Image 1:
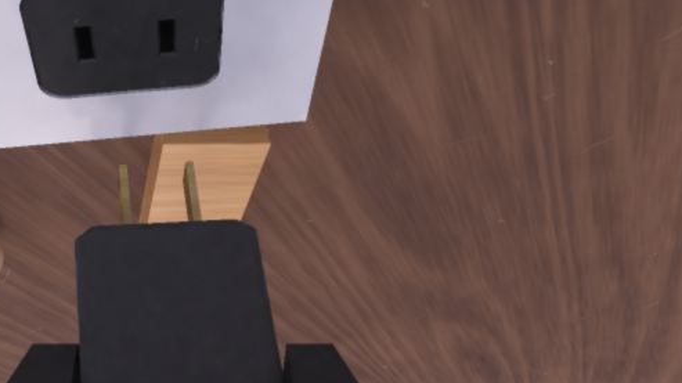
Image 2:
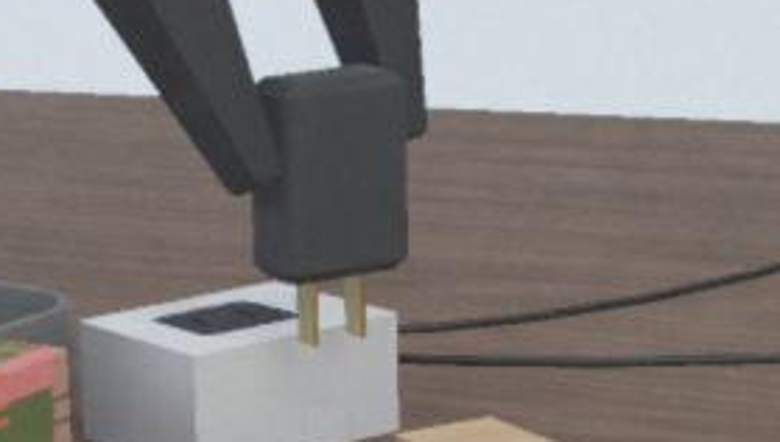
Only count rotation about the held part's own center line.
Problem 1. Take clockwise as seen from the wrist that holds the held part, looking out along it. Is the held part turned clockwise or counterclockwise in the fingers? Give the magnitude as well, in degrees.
clockwise, 5°
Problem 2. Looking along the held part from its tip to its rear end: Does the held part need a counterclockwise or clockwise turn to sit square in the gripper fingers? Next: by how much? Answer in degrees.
clockwise, 5°
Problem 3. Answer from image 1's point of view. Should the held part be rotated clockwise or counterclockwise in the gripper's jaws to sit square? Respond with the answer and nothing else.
counterclockwise
